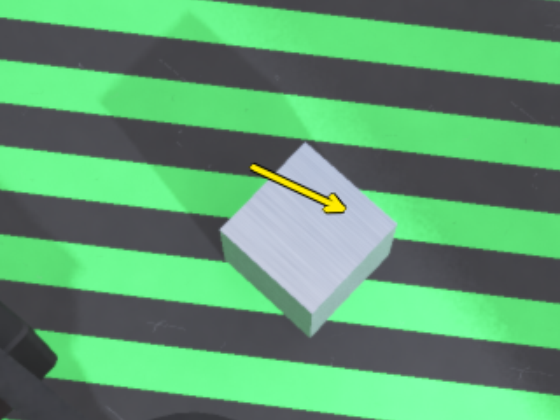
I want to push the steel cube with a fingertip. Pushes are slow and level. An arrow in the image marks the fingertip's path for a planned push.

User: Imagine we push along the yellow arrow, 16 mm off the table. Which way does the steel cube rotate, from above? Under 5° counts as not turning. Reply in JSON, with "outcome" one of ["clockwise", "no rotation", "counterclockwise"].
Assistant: {"outcome": "clockwise"}
